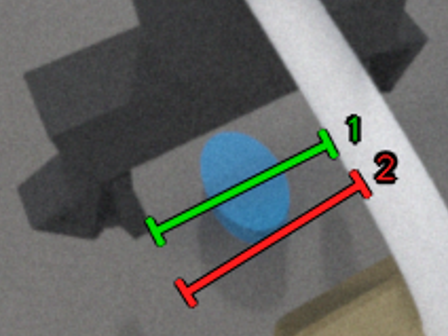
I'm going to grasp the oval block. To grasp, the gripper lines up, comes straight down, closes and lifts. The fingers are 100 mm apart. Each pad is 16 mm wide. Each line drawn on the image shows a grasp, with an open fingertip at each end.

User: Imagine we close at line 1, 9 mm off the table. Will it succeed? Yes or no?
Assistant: Yes
